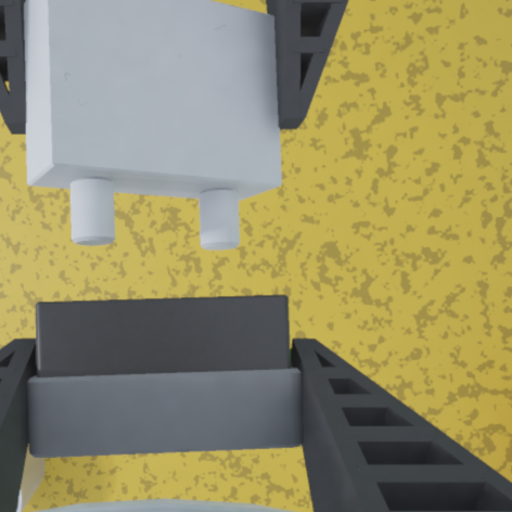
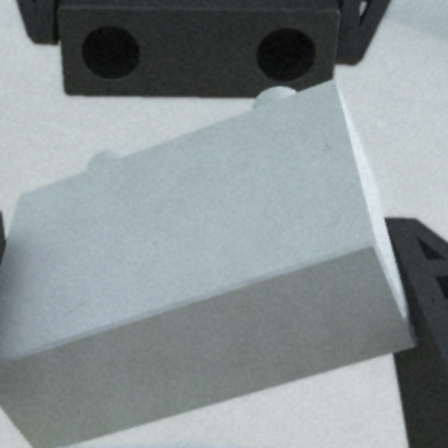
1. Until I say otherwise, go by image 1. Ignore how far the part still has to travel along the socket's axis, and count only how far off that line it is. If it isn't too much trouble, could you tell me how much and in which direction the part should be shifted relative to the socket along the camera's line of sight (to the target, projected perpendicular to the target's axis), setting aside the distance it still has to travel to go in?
8.0 mm toward the camera

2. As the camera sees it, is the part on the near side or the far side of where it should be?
the far side
